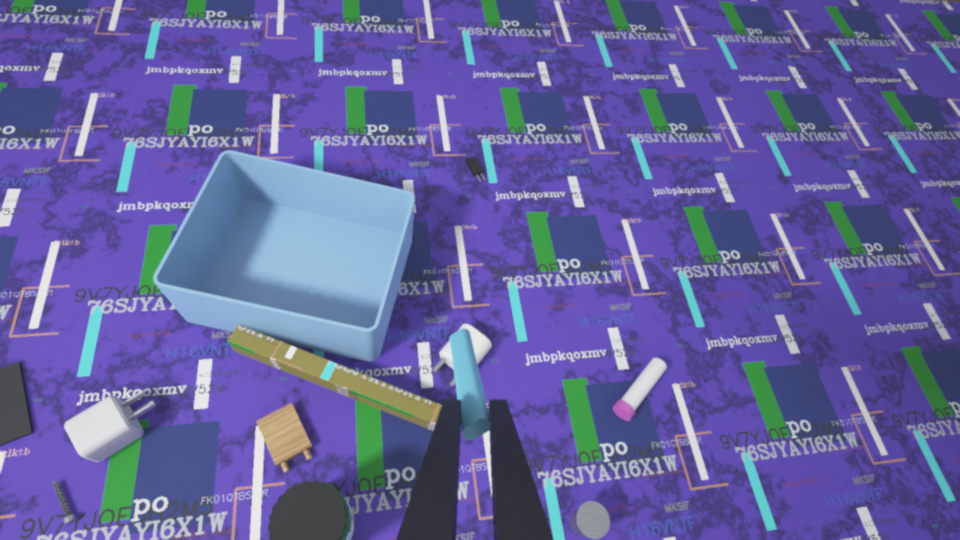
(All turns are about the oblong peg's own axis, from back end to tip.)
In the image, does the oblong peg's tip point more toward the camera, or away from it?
away
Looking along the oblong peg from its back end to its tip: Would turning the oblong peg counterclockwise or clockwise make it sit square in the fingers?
clockwise
